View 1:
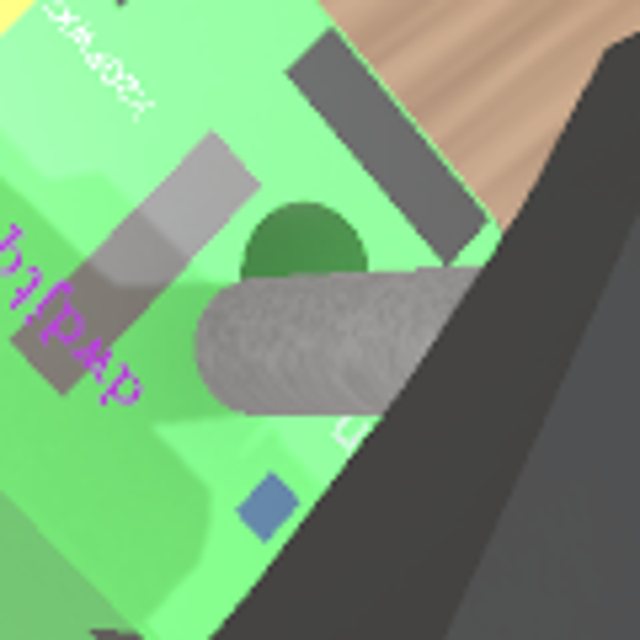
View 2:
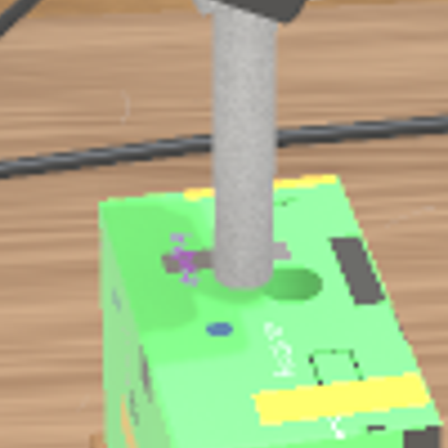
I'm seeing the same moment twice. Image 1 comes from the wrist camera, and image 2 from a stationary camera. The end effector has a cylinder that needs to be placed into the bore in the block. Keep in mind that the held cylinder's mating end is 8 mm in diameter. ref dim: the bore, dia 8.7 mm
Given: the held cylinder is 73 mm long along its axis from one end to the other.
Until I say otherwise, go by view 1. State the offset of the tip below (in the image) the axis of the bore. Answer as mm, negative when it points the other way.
+4
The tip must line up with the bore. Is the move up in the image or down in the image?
Up
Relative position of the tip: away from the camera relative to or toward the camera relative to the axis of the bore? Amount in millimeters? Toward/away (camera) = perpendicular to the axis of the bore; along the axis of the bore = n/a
Toward, 5 mm
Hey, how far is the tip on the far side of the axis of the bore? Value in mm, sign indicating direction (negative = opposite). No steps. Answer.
-5
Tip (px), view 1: (256, 346)
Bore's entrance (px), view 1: (306, 273)
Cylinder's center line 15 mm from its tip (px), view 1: (400, 341)
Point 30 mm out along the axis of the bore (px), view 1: (606, 253)
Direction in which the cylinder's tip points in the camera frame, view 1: [-0.72, 0.03, 0.69]
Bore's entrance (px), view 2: (291, 284)
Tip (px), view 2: (243, 272)
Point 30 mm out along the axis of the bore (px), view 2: (294, 97)
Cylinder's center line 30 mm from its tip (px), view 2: (244, 84)
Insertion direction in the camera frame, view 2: [0.01, 0.80, 0.60]
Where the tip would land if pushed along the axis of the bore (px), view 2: (243, 288)
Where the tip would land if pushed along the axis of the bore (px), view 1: (232, 347)
